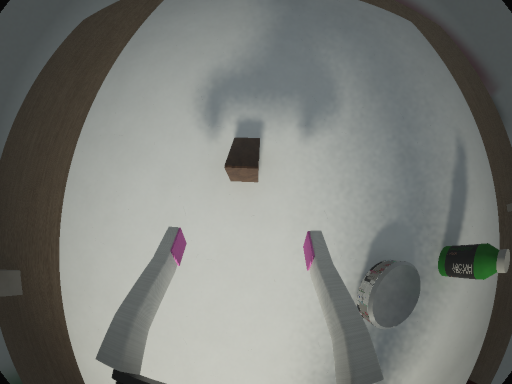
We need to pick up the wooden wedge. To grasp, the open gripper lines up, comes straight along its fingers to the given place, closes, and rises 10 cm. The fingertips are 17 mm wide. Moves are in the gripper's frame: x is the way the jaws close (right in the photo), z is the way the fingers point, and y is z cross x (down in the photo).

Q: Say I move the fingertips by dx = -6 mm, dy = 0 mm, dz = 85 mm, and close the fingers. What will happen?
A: It's held firmly, and lifts cleanly.
